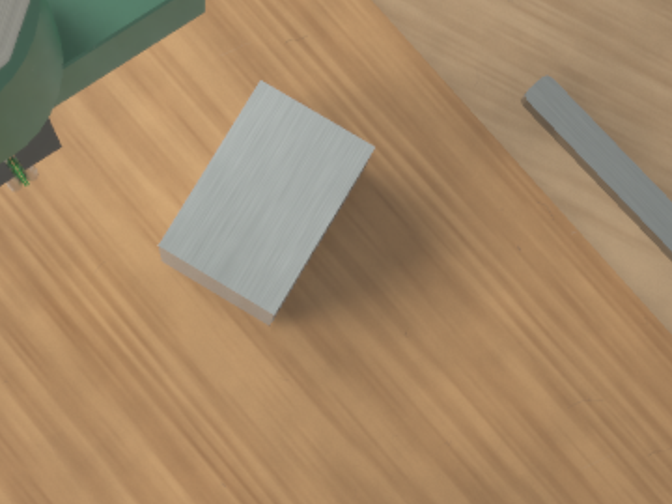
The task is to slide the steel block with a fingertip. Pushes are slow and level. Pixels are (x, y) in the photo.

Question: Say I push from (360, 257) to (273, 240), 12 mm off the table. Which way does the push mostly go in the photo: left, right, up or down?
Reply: left

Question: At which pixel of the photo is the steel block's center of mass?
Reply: (265, 206)

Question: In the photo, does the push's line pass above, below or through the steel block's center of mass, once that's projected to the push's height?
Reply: Below it

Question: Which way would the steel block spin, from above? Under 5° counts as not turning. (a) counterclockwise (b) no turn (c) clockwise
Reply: c
